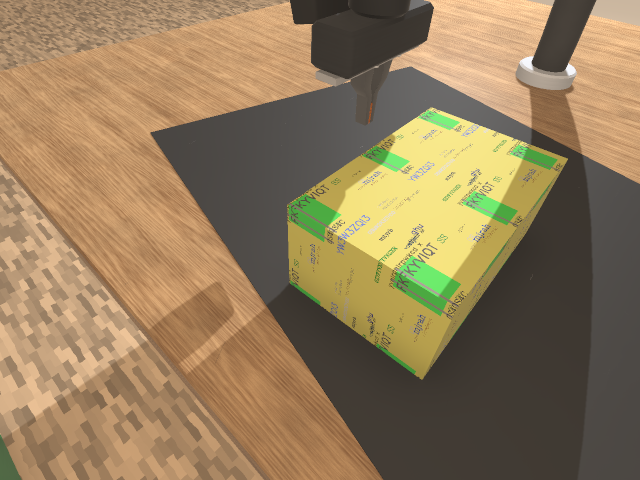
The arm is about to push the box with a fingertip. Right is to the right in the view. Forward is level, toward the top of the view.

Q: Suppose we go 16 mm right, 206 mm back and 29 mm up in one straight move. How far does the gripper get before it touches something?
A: About 49 mm
